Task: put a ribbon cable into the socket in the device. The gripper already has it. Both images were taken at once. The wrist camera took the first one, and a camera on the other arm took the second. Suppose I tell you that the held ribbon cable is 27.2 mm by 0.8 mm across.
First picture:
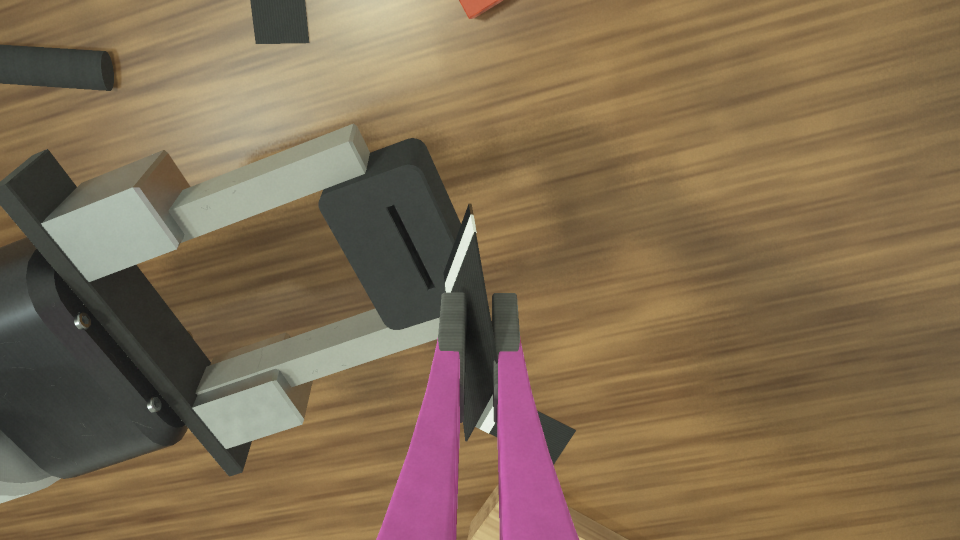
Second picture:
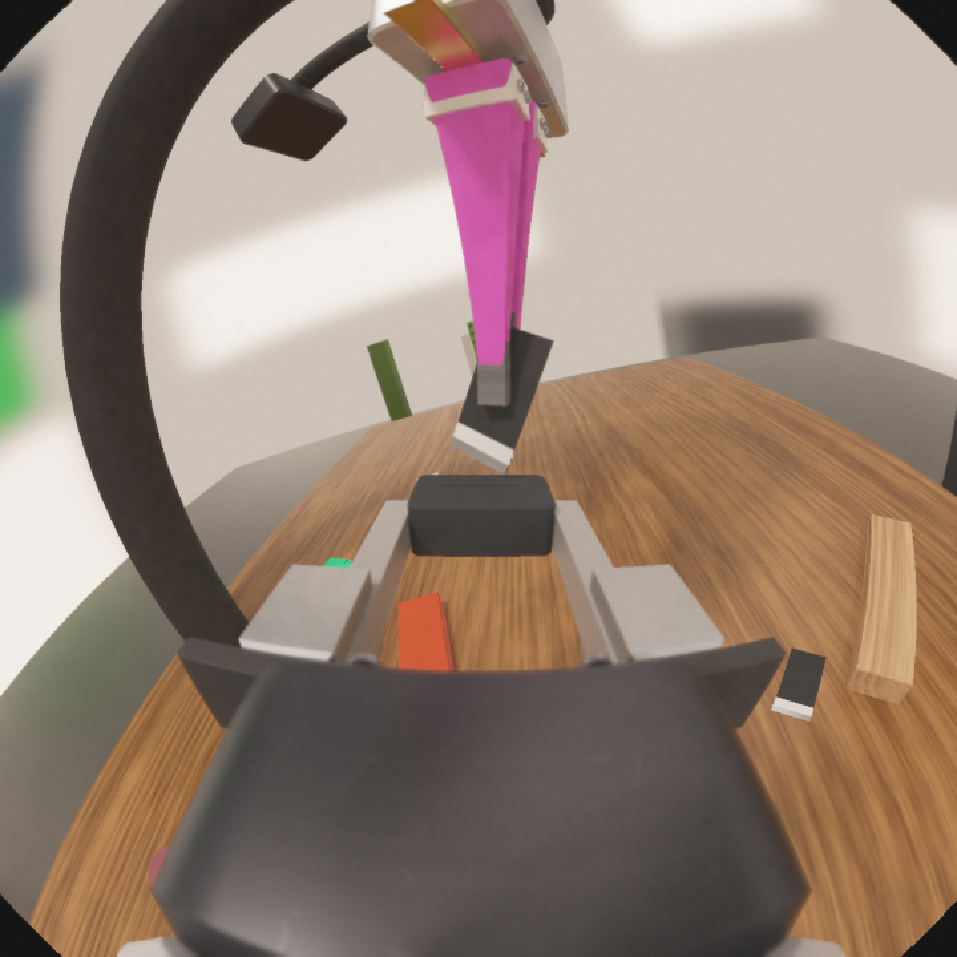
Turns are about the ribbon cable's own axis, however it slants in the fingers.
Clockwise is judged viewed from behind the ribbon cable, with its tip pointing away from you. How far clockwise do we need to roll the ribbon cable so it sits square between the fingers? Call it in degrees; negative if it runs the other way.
-15.6
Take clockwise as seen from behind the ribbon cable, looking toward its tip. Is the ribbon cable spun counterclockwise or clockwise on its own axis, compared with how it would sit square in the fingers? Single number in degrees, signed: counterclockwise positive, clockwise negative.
-15.6
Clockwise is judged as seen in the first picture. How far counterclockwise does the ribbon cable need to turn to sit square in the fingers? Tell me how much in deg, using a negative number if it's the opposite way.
+15.6
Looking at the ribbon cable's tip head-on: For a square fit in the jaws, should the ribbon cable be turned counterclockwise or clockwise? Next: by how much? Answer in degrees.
Clockwise, 15.6 degrees
